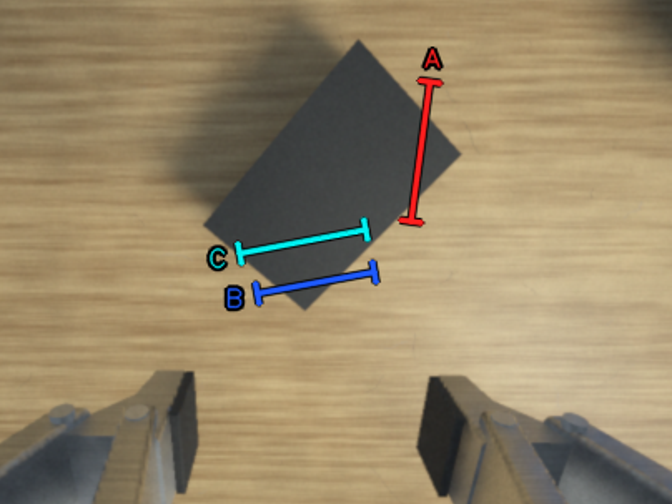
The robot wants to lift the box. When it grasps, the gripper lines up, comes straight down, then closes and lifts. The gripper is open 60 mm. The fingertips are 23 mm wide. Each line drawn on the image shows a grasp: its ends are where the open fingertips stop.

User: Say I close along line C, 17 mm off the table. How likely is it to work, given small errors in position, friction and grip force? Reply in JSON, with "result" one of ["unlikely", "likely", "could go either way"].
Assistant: {"result": "unlikely"}
